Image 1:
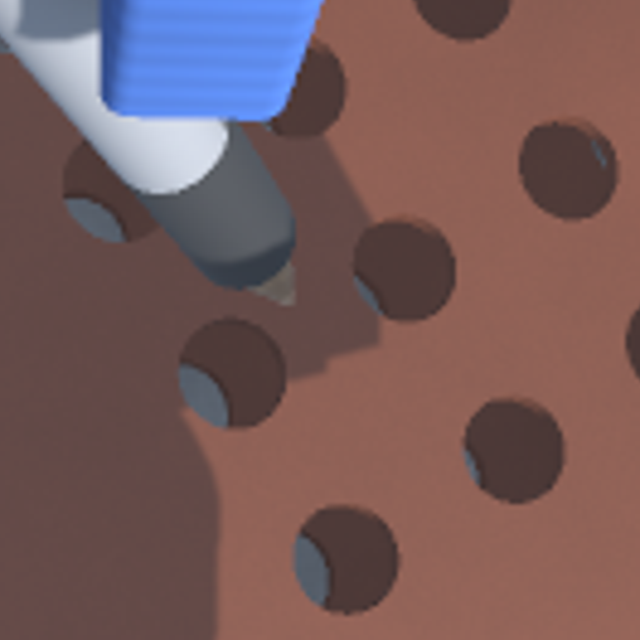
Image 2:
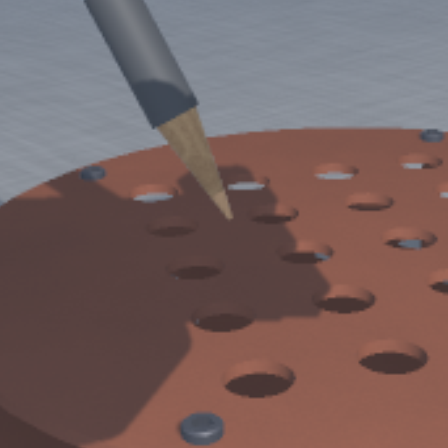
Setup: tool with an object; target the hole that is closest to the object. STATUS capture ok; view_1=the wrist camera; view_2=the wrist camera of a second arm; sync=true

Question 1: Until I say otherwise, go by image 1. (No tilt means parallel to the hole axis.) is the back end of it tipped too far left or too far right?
left
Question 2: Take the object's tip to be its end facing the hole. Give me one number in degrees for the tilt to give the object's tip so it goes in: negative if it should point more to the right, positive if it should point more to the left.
+28.6°
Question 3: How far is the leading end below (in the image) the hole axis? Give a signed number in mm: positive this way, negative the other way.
-3.5
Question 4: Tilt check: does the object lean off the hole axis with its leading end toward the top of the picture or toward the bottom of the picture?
Down
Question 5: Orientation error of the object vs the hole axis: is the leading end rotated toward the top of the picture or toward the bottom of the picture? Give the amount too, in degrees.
1.8° down
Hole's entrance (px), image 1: (232, 373)
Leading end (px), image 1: (289, 300)
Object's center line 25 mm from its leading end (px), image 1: (229, 218)
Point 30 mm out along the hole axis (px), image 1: (326, 303)
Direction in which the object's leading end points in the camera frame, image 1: [0.29, 0.10, 0.95]
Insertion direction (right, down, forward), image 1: [-0.20, 0.07, 0.98]
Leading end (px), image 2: (230, 218)
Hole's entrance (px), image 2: (223, 316)
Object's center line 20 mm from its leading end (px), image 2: (176, 116)
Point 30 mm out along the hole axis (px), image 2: (217, 153)
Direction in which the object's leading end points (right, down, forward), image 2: [0.47, 0.88, 0.07]
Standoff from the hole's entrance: 17.1 mm
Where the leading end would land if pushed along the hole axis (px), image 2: (233, 308)
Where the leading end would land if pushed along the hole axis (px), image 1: (239, 340)
